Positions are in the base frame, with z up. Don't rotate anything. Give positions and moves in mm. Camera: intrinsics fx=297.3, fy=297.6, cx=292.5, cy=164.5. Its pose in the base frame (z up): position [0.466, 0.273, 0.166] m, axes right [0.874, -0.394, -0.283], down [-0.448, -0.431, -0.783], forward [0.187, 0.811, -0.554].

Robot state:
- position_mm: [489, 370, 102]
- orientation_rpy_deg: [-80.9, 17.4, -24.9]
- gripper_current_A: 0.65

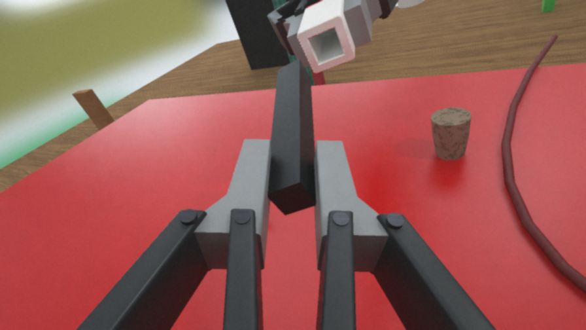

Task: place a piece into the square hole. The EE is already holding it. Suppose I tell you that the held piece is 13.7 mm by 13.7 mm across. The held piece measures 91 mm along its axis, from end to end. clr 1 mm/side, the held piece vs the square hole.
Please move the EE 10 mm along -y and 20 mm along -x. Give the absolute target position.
[469, 360, 102]
